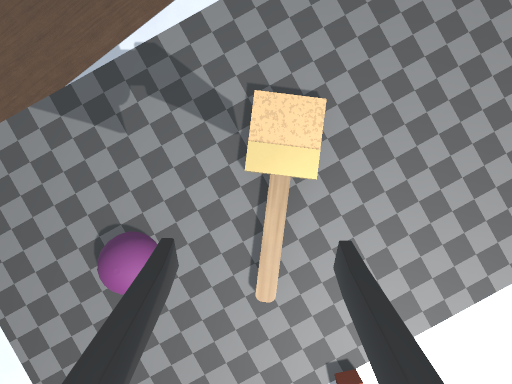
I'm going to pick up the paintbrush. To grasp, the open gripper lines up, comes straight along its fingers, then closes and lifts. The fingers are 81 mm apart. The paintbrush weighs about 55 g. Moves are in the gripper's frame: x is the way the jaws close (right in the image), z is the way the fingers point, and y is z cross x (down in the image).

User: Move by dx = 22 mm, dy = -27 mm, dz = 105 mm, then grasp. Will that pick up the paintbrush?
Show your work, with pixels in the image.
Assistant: Open fingertips: [233, 134] and [336, 135]
Their height above the table: 35 mm
Way in: clear.
Between the pads: nothing. They close 21 mm short of it.
Answer: No
